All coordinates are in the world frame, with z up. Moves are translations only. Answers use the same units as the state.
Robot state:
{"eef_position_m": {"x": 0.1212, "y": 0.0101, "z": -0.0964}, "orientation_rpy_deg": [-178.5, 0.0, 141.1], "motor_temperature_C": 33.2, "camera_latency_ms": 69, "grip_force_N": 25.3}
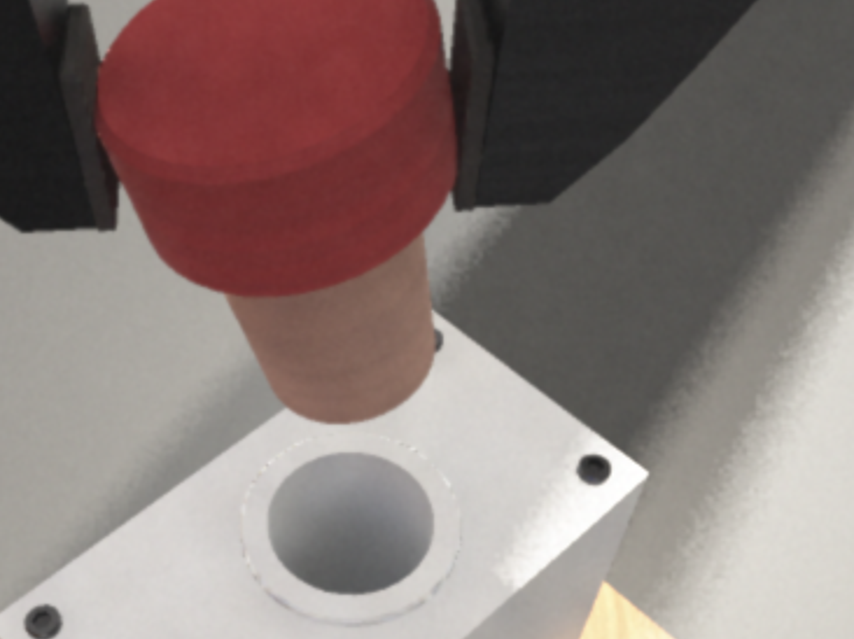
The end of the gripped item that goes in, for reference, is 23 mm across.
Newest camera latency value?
69 ms
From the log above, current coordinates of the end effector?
{"x": 0.1212, "y": 0.0101, "z": -0.0964}
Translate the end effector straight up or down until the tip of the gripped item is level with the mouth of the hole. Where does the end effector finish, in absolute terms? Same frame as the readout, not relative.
{"x": 0.1212, "y": 0.0101, "z": -0.1251}
